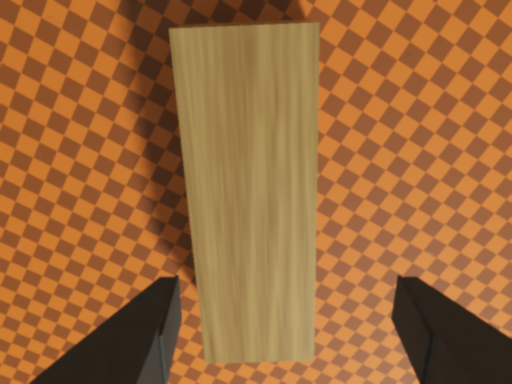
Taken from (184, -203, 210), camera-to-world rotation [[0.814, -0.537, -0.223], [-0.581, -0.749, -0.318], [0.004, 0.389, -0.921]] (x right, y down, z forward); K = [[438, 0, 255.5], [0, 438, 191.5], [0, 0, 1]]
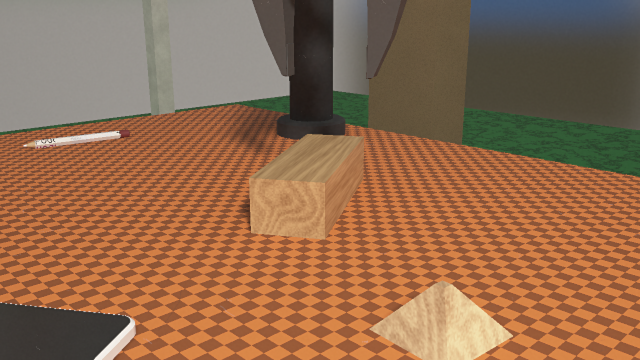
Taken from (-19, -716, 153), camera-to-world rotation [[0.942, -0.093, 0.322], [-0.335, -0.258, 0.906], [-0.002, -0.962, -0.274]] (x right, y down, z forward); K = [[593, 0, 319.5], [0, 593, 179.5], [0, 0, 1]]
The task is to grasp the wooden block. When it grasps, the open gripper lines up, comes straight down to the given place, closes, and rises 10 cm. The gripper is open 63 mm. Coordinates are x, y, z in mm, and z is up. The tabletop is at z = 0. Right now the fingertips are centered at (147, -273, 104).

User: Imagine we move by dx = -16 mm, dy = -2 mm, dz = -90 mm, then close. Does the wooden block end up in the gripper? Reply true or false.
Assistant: true
